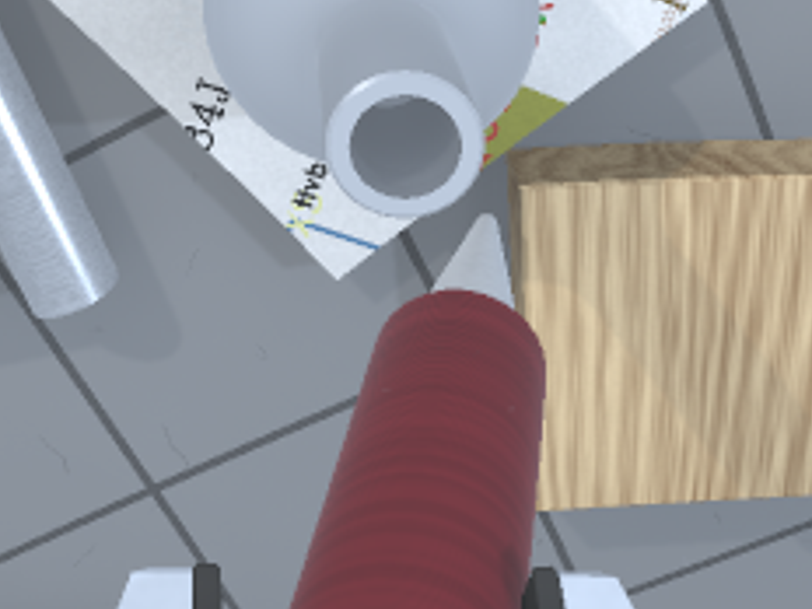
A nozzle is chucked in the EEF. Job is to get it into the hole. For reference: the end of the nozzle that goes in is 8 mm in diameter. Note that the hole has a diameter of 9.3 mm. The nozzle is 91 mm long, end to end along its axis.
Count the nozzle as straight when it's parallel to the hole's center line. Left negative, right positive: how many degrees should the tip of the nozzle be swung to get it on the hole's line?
-10°

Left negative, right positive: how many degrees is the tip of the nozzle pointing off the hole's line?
10°

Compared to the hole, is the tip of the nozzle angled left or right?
Right.

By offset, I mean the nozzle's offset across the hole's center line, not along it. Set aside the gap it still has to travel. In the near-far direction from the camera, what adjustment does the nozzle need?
Move it nearer the camera.

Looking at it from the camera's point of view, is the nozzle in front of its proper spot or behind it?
behind

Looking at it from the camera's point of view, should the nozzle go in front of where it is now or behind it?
front

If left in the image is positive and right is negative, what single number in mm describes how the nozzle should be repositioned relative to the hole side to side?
+5 mm

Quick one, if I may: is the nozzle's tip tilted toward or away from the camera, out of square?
Away
